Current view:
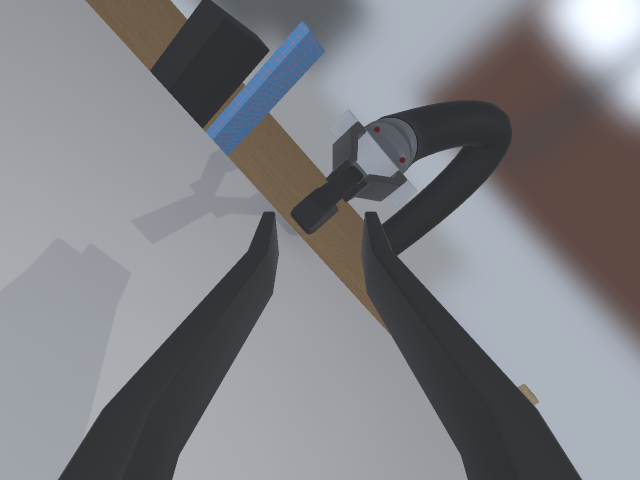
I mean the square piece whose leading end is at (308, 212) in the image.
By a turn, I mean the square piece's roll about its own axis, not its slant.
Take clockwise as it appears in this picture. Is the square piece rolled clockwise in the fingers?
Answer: No
